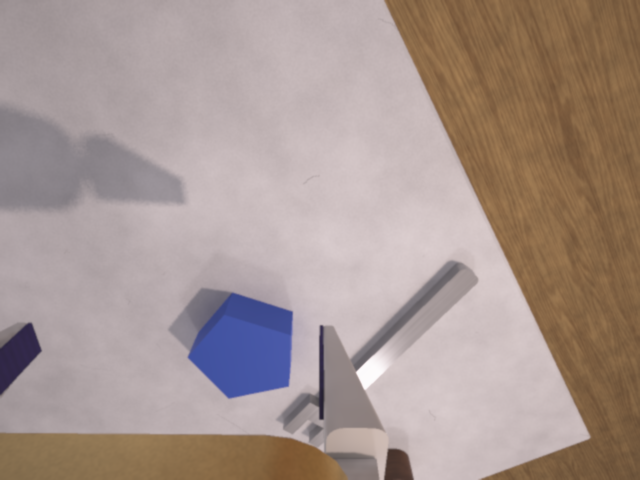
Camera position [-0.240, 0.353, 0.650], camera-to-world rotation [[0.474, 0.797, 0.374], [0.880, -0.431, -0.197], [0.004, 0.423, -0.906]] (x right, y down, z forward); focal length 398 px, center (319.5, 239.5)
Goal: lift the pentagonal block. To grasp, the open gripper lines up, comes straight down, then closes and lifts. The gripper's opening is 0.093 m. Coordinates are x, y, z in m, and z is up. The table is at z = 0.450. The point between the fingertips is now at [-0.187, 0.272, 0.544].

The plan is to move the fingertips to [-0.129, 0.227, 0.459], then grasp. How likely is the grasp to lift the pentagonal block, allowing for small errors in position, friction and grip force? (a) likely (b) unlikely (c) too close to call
a

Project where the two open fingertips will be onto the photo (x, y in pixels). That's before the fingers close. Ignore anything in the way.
[143, 343] and [298, 344]
